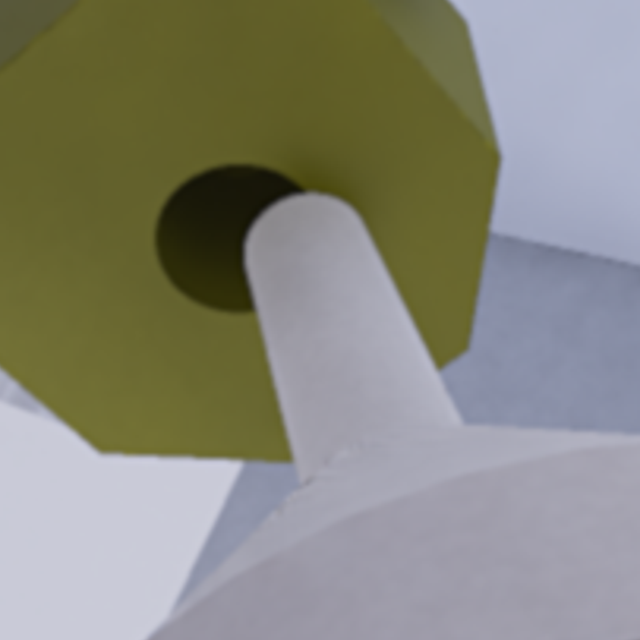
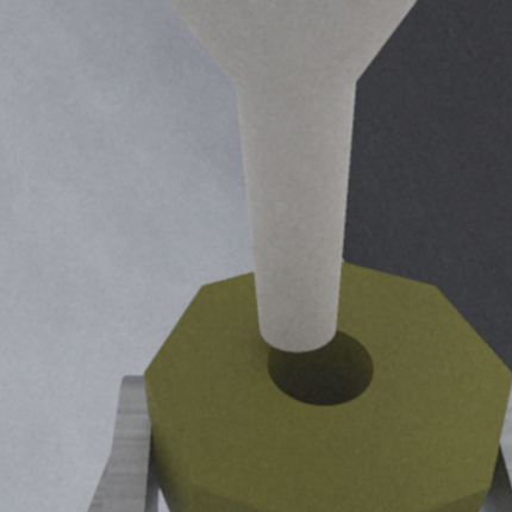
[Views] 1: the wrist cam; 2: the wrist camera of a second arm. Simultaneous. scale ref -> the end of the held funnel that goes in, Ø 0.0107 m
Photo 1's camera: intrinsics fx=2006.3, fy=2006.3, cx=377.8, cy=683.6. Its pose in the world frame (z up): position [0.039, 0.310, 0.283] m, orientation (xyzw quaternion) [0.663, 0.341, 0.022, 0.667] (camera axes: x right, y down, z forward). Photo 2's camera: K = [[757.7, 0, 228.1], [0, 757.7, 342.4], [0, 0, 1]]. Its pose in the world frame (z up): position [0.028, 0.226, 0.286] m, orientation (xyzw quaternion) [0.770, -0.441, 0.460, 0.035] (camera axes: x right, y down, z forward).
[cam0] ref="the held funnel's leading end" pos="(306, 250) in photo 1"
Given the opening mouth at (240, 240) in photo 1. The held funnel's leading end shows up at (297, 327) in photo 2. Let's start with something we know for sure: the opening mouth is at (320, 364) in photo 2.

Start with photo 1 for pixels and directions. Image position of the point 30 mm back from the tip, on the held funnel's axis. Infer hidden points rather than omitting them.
(403, 513)
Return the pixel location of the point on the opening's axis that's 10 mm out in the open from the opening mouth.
(244, 319)
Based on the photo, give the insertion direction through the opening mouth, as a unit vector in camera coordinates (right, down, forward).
[-0.08, -0.68, 0.73]
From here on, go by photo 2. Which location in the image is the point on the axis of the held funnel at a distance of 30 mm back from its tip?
(295, 61)
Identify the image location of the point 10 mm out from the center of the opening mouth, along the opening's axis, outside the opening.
(328, 299)
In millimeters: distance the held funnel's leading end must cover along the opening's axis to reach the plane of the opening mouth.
2.0 mm
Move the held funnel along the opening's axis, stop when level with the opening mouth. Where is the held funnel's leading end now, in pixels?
(296, 339)
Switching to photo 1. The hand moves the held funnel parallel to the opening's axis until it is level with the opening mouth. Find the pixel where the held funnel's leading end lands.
(304, 234)
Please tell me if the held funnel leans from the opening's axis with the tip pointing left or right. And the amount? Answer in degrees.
Left, 8°
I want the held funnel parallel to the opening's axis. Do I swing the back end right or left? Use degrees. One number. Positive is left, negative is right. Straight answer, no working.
+8
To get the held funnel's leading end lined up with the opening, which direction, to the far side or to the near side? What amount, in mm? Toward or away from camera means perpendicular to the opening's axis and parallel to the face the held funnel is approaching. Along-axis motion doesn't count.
Far side, 0.1 mm
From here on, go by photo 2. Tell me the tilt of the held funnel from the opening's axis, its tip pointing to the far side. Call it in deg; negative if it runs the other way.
-6
